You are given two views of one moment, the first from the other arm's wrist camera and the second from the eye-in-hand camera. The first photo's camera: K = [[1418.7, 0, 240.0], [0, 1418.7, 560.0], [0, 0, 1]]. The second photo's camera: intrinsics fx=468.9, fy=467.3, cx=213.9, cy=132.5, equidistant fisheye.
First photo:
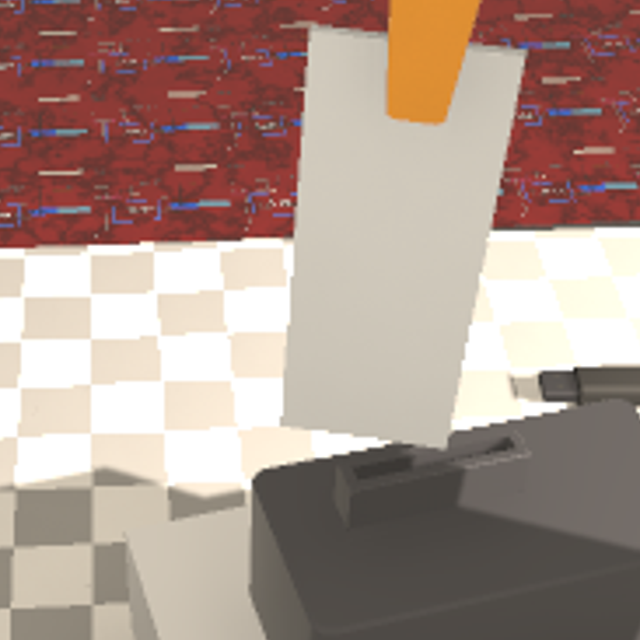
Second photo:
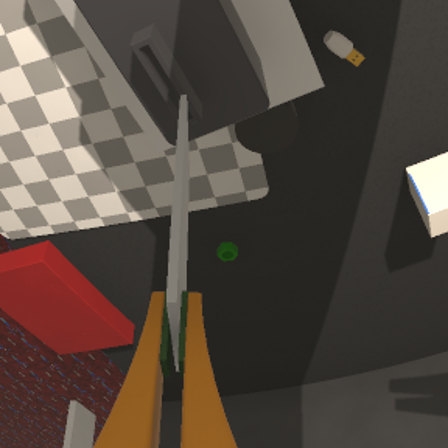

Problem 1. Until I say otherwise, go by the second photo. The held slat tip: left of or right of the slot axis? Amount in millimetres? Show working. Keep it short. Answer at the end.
Leading end at (185, 134), slot at (167, 84)
Gap along the axis ≈ 12.0 mm
Pushed straight in, it lands at (186, 118)
Its miss has a component of 22.2 px right
Scale that way ≈ 2.29 px/mm
Offset = 22.2 / 2.29 = 9.7 mm
=> Right, 9.7 mm
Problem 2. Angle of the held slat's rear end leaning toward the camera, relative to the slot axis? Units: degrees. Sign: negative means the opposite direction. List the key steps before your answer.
If it were straight, the held slat would be seen about 36° from end-on
It's seen about 35° from end-on
Its rear end leans 36 - 35 = 1° toward the camera, so its leading end points away from the camera
=> 1
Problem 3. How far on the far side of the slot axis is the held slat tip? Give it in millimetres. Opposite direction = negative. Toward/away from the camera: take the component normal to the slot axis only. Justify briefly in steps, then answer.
The second photo: leading end at (185, 134), slot at (167, 84)
The first photo: leading end at (363, 434), slot at (434, 457)
Let g be the gap along the axis, d the offset away from the second photo's camera, and s the offset to the right in the second photo
s ≈ 9.7 mm
In the second photo it looks 19.8 mm out along the axis: 0.5 g + 0.86 d - 0.04 s = 19.8
In the first photo it looks 2.8 mm out along the axis: 0.72 g + 0.06 d - 0.7 s = 2.8
Solving: g = 11.9 mm, d = 16.5 mm
=> 16.5
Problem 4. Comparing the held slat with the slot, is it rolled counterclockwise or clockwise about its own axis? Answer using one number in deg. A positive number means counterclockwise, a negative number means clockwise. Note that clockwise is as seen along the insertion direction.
-26
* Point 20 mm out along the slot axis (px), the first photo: (445, 396)
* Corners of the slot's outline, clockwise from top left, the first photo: (352, 467), (509, 435), (516, 448), (358, 480)
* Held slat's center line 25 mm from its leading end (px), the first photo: (374, 352)
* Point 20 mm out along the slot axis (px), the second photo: (163, 110)
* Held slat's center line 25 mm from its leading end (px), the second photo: (183, 171)
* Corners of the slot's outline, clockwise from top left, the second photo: (138, 48), (148, 44), (193, 117), (184, 121)
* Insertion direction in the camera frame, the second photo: [-0.02, -0.58, 0.81]
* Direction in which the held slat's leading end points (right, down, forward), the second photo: [-0.02, -0.57, 0.82]
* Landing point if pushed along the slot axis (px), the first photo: (359, 470)
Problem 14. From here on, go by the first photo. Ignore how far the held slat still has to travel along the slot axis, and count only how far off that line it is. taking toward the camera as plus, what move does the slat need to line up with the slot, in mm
-7.7 mm
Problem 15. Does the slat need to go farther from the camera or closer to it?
Farther from the camera, by 7.7 mm.
